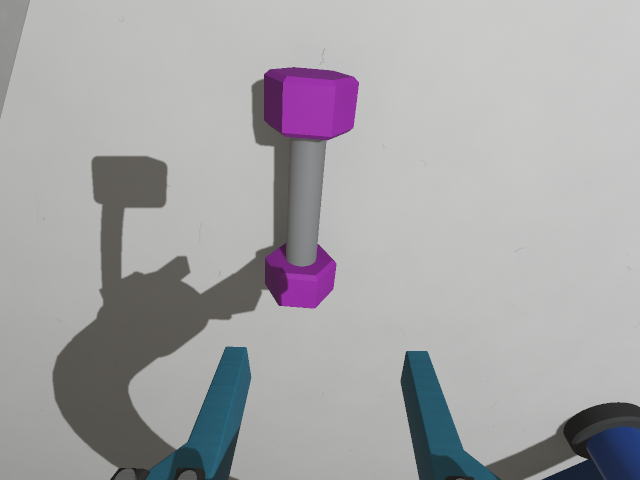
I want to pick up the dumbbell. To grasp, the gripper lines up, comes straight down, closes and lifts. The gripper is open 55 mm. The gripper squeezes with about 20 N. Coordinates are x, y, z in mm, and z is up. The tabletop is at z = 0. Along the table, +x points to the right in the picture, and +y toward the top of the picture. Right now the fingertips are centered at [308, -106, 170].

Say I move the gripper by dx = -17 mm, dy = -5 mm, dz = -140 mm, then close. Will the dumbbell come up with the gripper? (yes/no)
no

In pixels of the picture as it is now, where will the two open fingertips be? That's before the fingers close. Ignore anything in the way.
[265, 204] and [344, 205]

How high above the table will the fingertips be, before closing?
30 mm
